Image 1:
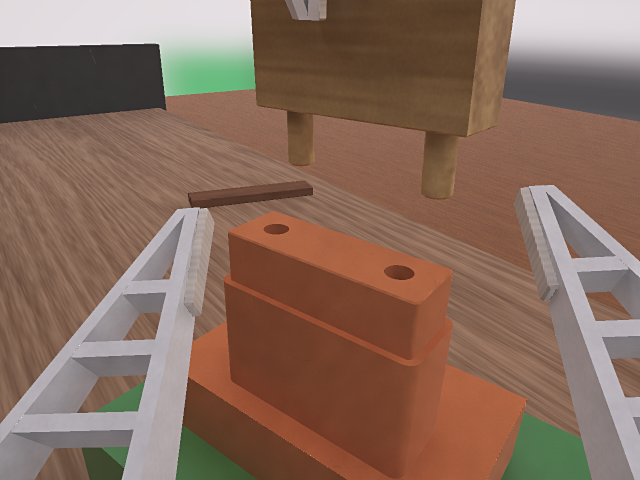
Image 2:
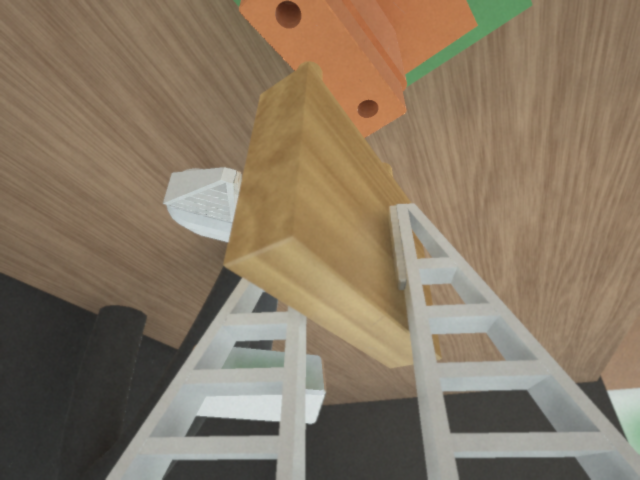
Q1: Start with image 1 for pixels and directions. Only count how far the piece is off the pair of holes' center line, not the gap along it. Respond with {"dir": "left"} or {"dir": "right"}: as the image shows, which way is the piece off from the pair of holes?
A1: {"dir": "right"}

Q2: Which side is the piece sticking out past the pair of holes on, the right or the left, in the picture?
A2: right

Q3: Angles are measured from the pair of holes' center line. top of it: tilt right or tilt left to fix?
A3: right

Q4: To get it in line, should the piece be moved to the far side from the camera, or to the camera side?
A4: To the far side from the camera, 4 mm.
